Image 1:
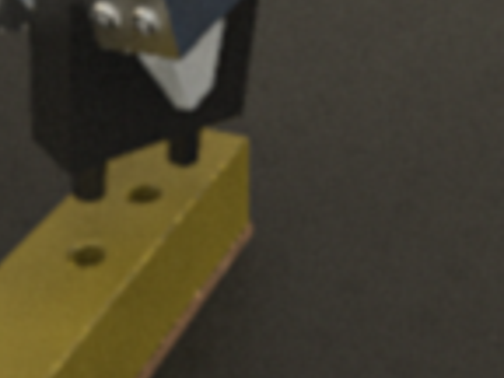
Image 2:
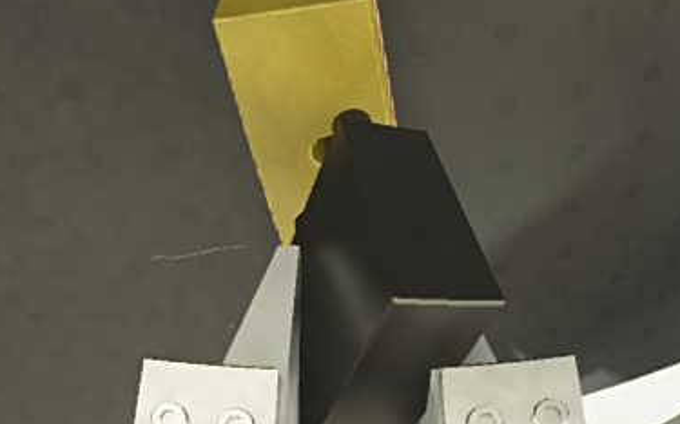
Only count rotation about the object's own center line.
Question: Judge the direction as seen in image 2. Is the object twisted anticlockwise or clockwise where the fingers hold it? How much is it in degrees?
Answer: Clockwise, 19.0°
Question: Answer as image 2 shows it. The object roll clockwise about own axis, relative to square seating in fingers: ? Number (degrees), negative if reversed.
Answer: 19.0
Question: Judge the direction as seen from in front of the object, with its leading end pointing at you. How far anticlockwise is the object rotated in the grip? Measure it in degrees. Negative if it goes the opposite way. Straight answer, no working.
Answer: 19.0
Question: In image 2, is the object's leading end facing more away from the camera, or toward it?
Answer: Away
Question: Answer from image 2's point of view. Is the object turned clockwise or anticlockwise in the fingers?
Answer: Clockwise
